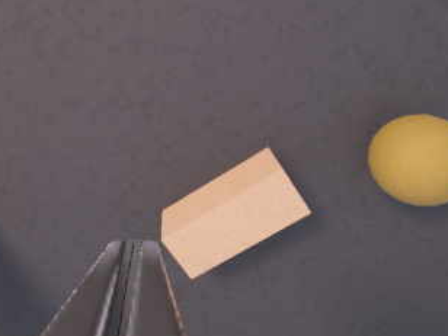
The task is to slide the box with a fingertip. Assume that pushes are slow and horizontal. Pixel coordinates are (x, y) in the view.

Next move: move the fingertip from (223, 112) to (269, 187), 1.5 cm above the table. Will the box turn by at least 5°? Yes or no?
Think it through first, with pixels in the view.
In the view, it goes mostly down.
The center of mass is at (230, 211).
The push's line passes right of the center of mass.
Pushing down, right of the center of mass, turns it clockwise.
Answer: Yes
